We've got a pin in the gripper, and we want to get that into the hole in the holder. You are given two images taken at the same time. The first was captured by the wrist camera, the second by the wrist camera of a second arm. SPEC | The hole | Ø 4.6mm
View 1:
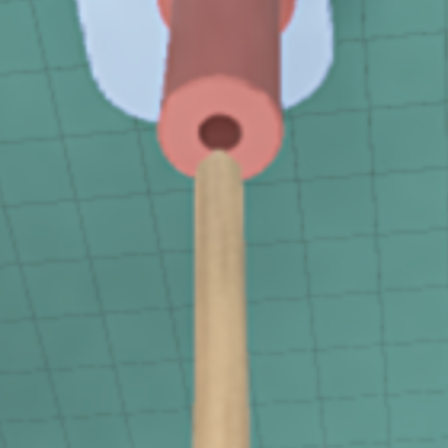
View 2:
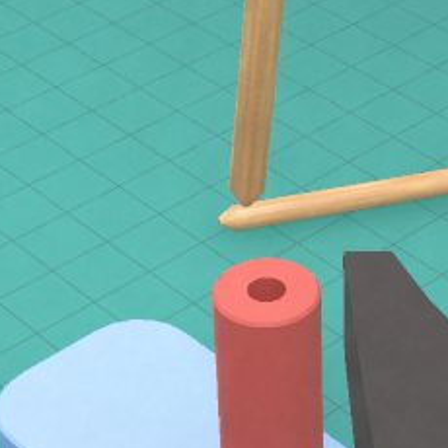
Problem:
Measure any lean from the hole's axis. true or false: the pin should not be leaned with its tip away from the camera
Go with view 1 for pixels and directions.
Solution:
false

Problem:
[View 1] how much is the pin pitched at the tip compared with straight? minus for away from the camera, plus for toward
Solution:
+8°

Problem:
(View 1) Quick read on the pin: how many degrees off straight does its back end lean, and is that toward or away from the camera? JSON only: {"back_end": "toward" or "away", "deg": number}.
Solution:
{"back_end": "away", "deg": 8}

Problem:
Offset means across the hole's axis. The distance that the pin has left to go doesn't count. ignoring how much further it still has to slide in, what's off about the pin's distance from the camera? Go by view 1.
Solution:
it's too close

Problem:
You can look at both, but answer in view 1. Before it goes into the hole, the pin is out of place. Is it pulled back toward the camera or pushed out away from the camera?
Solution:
Pulled back

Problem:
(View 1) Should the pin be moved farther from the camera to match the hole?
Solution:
Yes

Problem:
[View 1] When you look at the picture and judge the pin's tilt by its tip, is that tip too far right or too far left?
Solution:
The tip is too far left.
